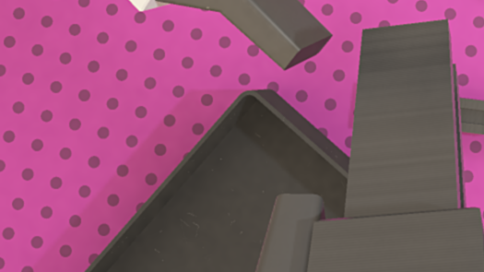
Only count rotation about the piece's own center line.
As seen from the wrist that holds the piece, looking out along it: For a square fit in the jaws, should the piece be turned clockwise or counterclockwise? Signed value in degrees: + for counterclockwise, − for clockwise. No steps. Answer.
-10
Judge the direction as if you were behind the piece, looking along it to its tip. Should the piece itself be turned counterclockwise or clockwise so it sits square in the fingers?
clockwise
